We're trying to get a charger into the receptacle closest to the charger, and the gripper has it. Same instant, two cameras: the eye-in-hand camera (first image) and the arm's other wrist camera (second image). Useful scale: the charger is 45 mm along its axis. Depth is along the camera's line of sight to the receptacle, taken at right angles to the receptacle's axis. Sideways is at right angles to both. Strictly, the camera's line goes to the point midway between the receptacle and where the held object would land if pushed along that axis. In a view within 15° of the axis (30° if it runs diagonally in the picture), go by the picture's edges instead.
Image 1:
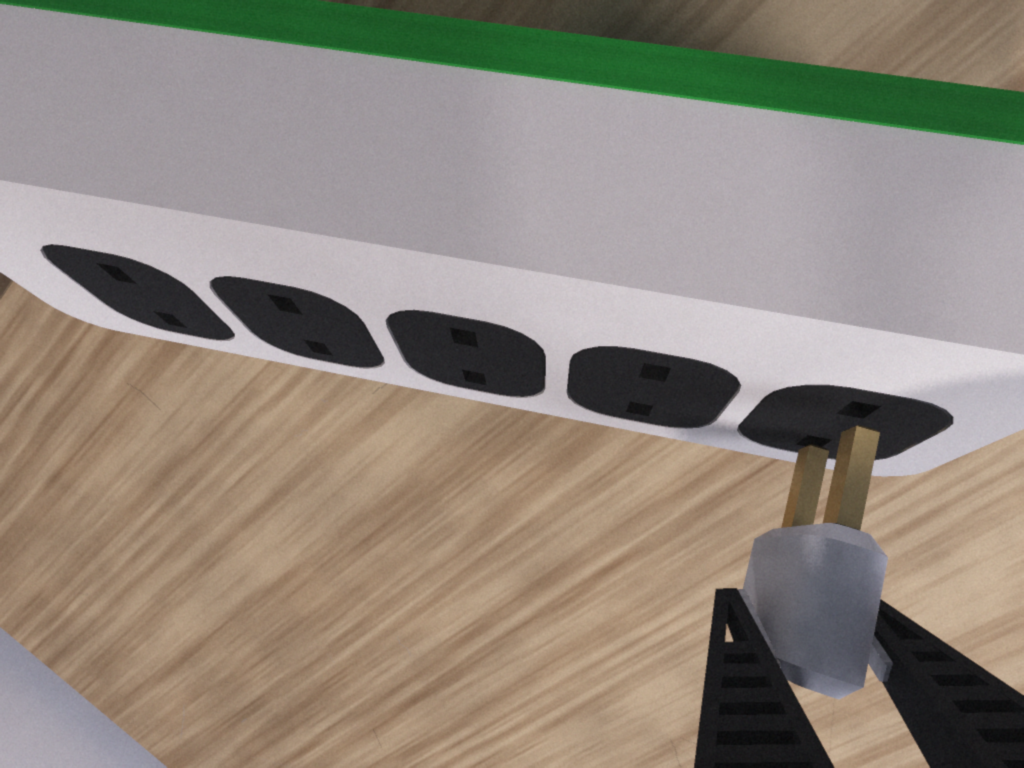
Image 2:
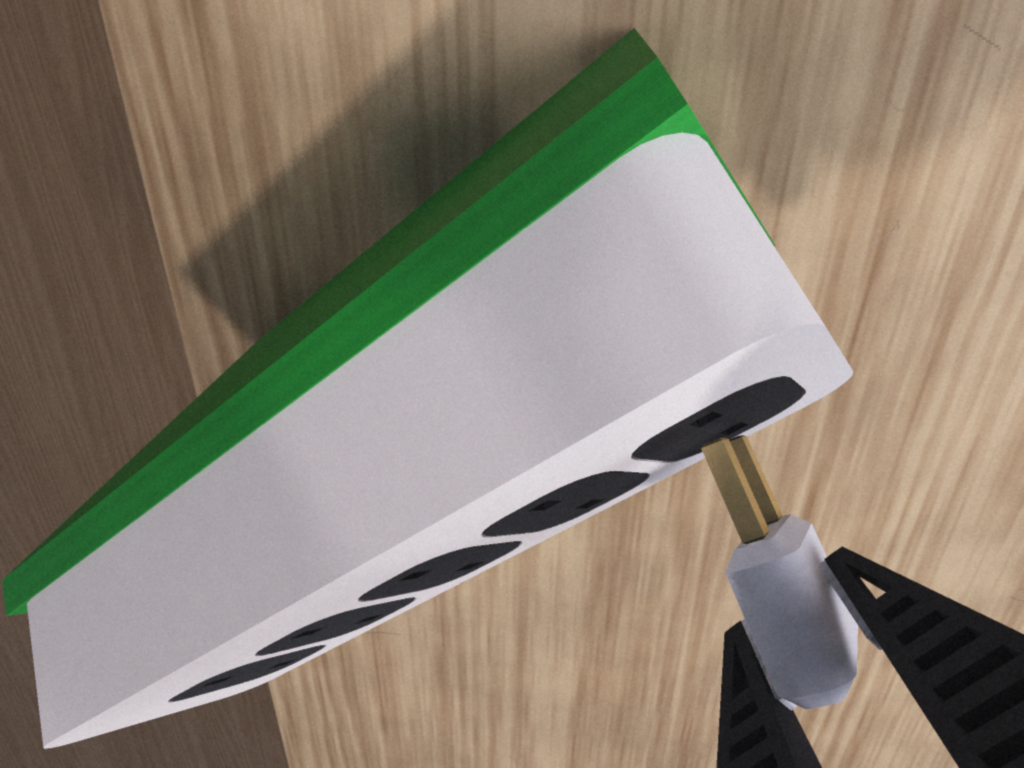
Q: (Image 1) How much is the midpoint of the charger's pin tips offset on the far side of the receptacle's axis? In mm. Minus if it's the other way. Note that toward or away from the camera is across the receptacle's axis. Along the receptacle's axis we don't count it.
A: -2.0

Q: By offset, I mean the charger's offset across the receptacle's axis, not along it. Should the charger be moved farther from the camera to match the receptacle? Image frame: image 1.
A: Yes

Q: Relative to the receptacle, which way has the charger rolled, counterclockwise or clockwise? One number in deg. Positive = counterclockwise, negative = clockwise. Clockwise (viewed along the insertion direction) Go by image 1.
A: -1

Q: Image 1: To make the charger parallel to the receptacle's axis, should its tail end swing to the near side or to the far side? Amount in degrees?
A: Near side, 4 degrees

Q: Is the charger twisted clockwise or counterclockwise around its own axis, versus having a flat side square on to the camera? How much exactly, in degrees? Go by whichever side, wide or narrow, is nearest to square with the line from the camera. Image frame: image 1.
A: Clockwise, 19 degrees

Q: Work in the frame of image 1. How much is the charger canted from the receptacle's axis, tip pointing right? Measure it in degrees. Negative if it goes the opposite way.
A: +8

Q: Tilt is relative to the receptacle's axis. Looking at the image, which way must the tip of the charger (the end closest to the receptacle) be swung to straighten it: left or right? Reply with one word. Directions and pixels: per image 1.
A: left
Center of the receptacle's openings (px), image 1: [834, 427]
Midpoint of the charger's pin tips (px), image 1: [835, 439]
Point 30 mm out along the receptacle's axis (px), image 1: [825, 579]
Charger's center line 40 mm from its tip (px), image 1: [791, 646]
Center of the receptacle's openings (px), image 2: [721, 424]
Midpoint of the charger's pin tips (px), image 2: [724, 439]
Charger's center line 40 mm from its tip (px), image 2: [815, 643]
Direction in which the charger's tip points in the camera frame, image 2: [-0.34, -0.91, 0.22]
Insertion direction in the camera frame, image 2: [-0.37, -0.86, 0.36]
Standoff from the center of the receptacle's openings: 3.3 mm
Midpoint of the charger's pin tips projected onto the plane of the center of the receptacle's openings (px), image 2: [716, 424]
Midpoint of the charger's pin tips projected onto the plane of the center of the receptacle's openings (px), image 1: [836, 424]

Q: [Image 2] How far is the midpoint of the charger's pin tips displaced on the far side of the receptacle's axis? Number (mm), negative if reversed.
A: -1.9

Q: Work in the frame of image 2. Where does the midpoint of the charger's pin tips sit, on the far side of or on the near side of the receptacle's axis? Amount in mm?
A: Near side, 1.9 mm
